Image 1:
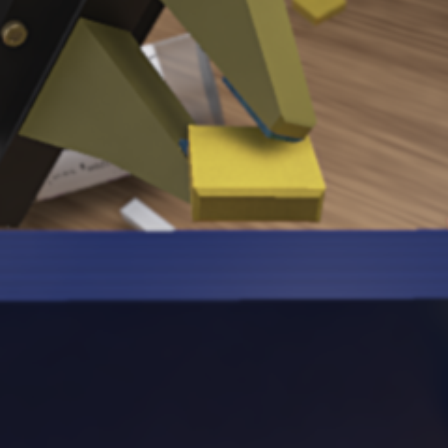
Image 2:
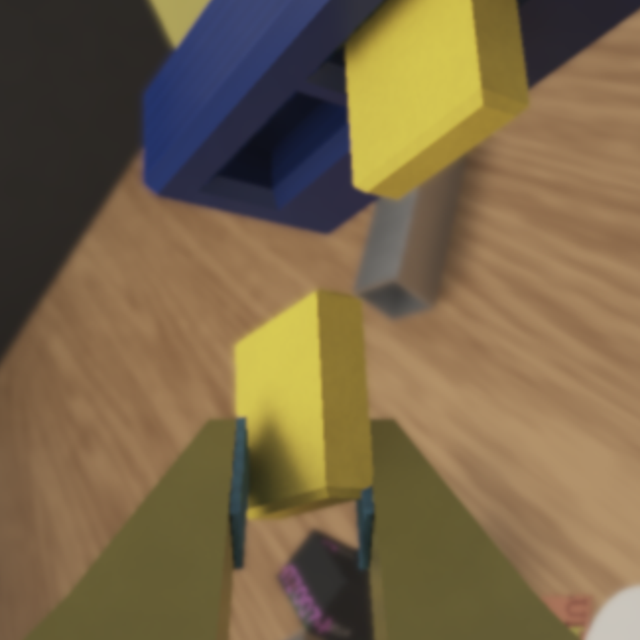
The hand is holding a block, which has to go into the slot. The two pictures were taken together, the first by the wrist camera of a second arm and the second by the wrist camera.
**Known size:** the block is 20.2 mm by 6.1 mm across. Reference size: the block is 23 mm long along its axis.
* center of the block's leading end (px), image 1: (258, 208)
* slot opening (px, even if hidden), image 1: (295, 307)
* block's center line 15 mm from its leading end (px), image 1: (249, 162)
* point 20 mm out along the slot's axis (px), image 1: (278, 227)
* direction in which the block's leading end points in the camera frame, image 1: [0.02, 0.64, -0.77]
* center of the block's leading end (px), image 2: (294, 316)
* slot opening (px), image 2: (285, 158)
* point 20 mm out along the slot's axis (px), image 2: (291, 299)
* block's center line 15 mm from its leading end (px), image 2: (299, 437)
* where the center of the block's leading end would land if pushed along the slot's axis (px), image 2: (287, 145)
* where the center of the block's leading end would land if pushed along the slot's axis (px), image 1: (276, 299)

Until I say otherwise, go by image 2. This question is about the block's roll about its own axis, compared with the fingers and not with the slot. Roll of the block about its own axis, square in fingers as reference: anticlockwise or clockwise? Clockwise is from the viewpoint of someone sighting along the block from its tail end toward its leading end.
clockwise

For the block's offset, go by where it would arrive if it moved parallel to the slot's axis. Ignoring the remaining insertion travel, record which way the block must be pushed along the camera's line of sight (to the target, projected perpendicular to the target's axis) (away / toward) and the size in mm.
Away, 3.0 mm

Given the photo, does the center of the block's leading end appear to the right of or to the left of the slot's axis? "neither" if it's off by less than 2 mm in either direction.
neither

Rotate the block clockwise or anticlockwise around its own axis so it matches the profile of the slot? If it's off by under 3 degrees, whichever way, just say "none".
none

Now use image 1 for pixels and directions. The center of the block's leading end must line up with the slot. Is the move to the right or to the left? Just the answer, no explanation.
right

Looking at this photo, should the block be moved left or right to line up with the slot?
It should be moved right.

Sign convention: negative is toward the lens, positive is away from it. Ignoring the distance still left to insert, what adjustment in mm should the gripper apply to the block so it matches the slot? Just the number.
2.0

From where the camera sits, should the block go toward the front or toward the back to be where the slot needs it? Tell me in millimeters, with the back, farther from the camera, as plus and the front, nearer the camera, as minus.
+2.0 mm
